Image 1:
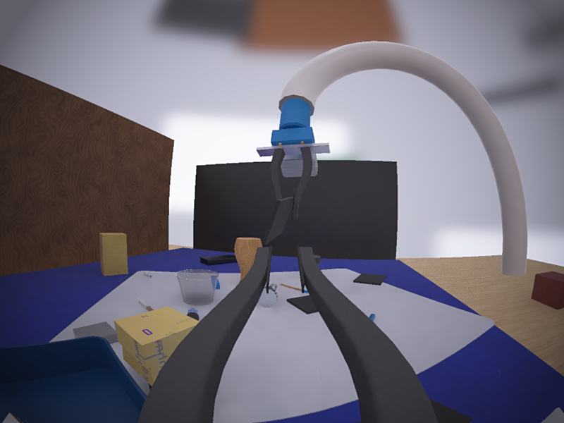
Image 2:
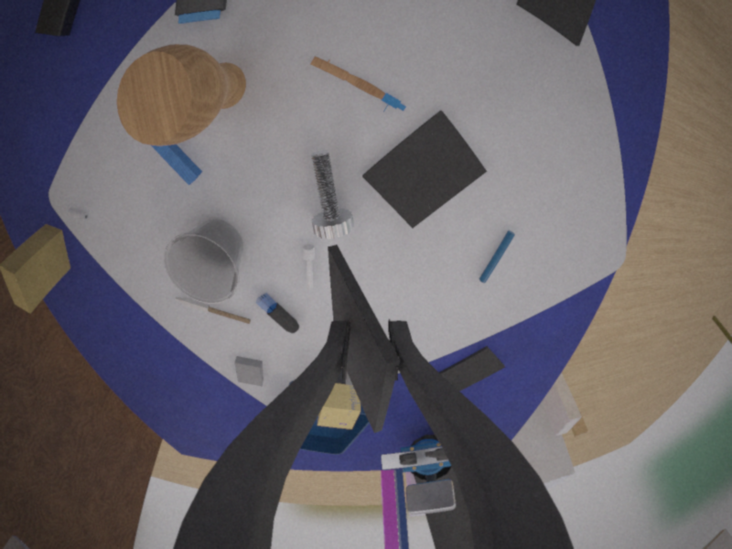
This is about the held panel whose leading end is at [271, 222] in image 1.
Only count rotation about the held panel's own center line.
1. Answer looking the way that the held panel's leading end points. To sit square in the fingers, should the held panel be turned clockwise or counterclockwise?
clockwise
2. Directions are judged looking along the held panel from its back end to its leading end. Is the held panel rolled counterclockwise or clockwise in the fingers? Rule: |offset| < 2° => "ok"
counterclockwise
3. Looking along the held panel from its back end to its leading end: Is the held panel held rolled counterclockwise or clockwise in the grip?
counterclockwise
